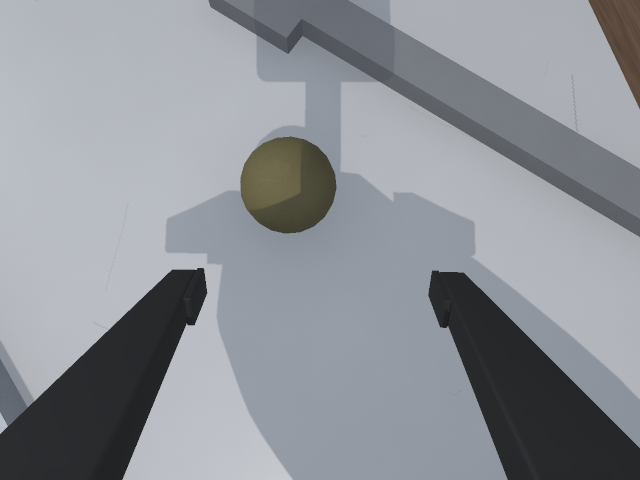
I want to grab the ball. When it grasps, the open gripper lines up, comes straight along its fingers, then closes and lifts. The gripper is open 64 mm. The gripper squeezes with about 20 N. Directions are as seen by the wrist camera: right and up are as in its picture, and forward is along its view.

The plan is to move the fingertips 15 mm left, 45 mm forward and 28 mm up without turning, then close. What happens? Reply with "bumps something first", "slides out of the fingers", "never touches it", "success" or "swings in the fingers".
slides out of the fingers

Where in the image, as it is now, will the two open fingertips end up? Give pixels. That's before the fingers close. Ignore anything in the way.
(198, 197) and (363, 199)
